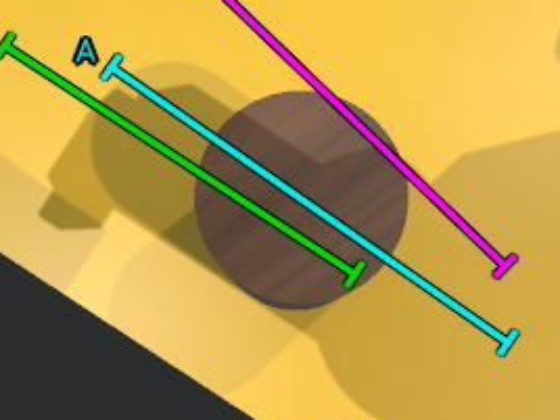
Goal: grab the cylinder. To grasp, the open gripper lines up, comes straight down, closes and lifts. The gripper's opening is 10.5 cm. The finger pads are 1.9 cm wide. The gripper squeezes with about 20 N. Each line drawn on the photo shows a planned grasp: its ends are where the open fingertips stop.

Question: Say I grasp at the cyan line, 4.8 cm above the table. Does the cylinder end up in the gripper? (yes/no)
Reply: yes
